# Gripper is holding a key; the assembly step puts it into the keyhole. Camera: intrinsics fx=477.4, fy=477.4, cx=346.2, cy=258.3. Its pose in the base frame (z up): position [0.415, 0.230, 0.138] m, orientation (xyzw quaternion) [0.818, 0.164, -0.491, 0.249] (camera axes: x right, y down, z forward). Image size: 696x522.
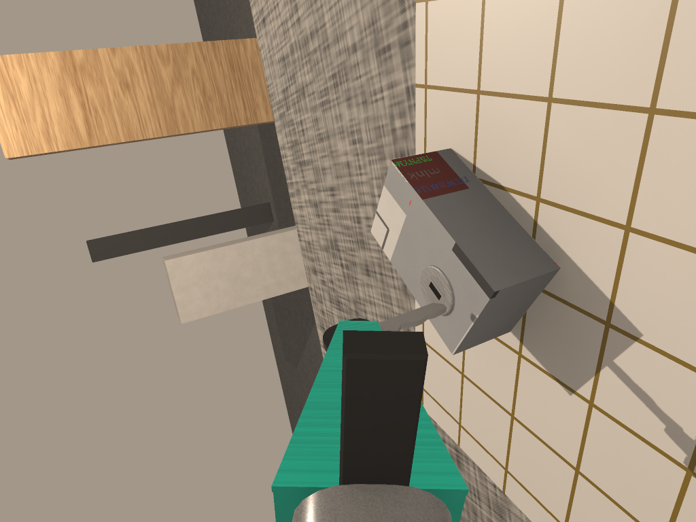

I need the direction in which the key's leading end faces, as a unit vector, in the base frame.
[0.04, 0.07, -1.00]
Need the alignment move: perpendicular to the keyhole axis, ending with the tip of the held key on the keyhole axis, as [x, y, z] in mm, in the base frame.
[-13.6, -3.8, 0.0]
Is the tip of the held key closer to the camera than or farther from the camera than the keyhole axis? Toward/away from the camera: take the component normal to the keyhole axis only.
Closer
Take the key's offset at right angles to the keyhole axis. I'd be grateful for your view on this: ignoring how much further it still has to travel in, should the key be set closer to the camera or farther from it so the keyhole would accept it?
farther
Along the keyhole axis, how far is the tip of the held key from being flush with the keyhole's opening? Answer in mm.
6.2 mm
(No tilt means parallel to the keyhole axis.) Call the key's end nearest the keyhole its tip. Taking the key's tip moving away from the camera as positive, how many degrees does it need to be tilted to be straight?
5°
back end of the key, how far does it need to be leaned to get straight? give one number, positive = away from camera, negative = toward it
-5°
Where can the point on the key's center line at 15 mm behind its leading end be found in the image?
(410, 320)
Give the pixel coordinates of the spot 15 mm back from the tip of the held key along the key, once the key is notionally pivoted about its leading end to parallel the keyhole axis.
(411, 319)
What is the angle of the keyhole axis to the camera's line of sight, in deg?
58
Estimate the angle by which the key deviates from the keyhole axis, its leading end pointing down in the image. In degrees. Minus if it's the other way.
-1
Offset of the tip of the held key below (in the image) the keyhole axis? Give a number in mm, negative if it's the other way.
7.5
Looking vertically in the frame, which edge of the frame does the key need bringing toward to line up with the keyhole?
The top edge
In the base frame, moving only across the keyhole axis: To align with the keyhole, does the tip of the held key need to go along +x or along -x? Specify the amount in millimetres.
13.6 mm -x
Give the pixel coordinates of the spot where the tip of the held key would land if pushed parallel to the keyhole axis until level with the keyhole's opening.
(457, 303)
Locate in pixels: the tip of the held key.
(444, 307)
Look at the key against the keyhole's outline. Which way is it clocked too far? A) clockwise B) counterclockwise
B
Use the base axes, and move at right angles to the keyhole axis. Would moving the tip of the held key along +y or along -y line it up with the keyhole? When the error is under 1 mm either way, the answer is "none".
-y
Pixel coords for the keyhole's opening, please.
(435, 290)
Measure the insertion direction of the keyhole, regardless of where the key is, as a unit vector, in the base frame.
[0.00, 0.00, -1.00]
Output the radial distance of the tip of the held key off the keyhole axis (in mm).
14.2
